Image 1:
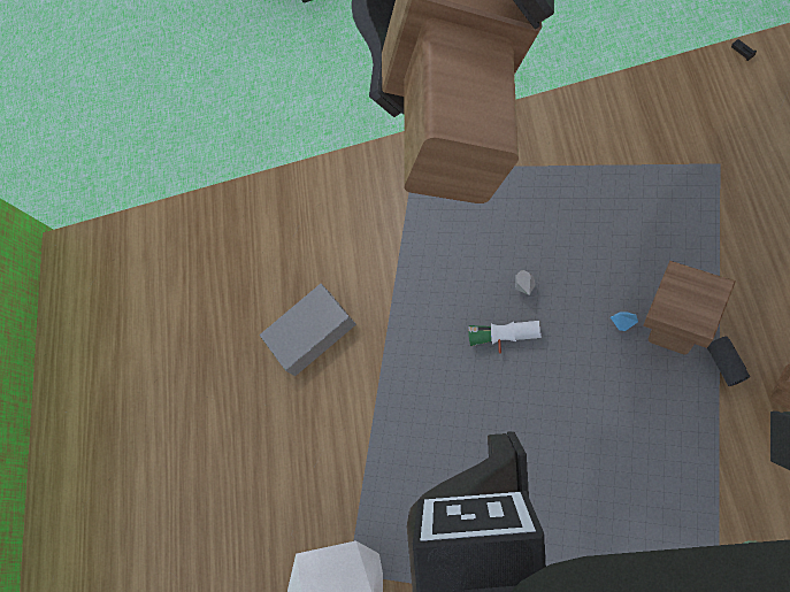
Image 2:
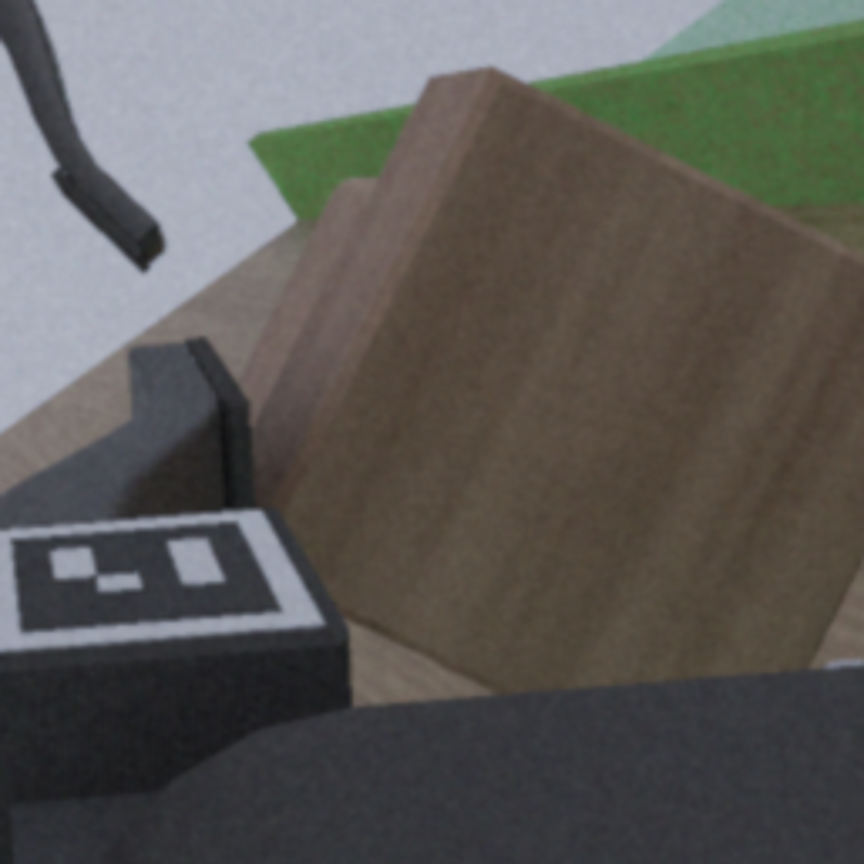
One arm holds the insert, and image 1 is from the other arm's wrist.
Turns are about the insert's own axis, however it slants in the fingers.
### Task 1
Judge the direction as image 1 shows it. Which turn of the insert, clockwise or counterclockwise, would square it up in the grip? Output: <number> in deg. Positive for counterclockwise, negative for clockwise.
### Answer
-31
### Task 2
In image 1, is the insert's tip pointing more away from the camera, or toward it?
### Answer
Toward
